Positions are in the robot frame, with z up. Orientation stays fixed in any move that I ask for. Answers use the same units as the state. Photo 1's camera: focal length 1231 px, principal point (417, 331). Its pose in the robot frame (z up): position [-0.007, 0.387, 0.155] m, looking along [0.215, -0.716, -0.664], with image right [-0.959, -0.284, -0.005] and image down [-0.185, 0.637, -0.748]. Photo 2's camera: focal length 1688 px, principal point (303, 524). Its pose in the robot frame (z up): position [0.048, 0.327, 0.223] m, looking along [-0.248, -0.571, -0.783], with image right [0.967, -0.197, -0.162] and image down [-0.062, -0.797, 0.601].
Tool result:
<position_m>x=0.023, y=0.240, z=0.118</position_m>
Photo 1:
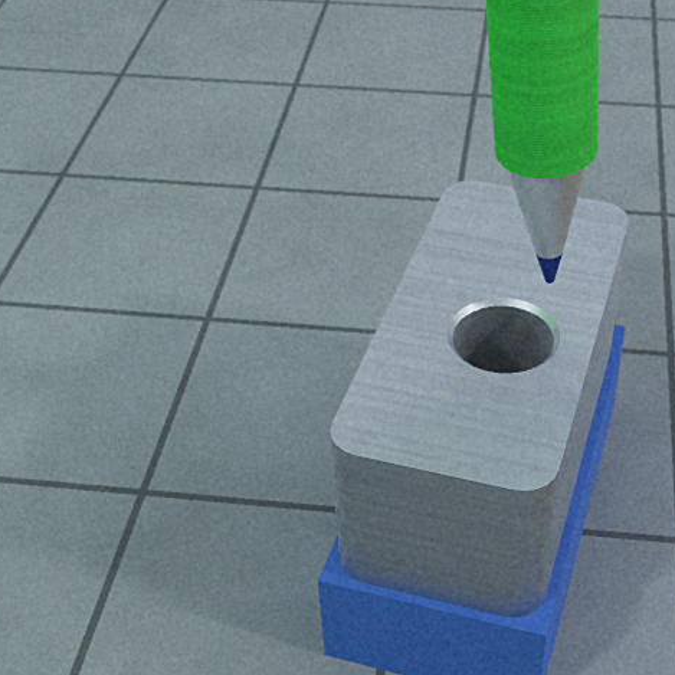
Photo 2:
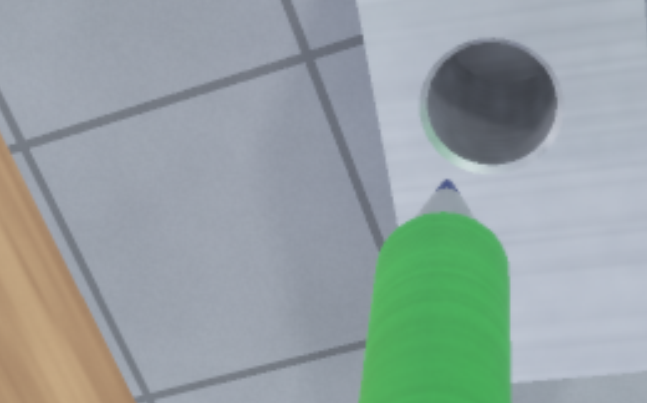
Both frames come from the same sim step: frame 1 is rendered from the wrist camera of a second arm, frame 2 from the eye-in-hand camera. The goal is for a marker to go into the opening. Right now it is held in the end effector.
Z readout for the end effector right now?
0.118
